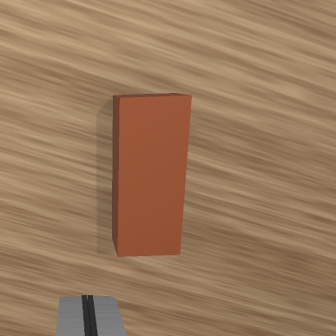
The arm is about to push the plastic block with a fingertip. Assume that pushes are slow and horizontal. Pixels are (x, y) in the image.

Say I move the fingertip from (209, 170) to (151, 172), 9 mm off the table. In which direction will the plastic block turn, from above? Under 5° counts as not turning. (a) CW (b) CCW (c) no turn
c
